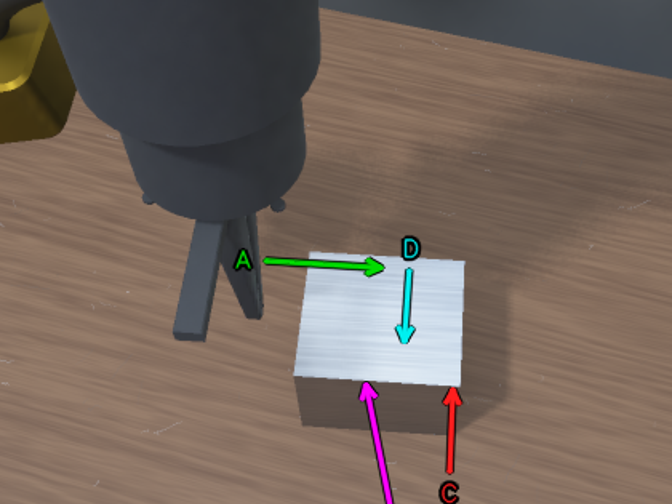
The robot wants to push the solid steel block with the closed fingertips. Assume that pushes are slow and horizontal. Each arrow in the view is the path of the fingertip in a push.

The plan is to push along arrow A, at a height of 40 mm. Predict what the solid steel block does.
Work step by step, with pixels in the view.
The push goes from (266, 260) to (380, 267).
In the view, it goes mostly right.
The center of mass is at (381, 345). Projected to the push's height, it's at (381, 326).
The push's line passes above the center of mass.
Pushing right, above the center of mass, turns it clockwise.
Answer: It slides, and turns clockwise by about 30° (seen from above).
